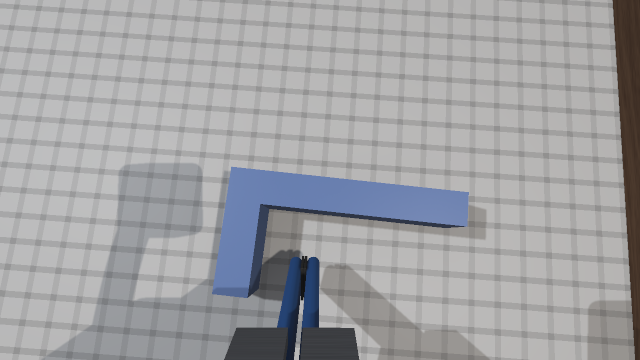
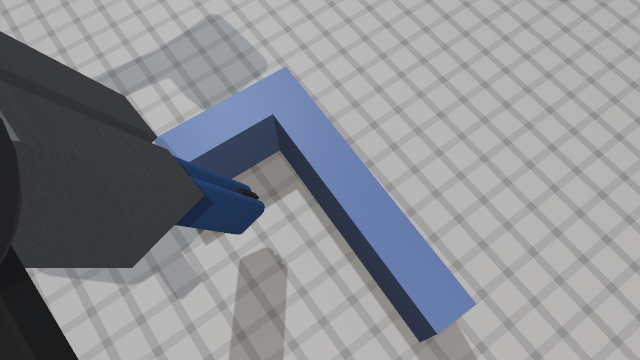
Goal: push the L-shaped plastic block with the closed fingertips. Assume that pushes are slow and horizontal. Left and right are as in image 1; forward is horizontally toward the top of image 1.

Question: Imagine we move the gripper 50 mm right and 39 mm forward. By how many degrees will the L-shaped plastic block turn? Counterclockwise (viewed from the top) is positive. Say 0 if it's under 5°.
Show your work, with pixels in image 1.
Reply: The push goes from [304, 270] to [402, 192].
In image 1, it goes mostly right.
The center of mass is at [317, 212].
The push's line passes below the center of mass.
Pushing right, below the center of mass, turns it counterclockwise.
Answer: 15
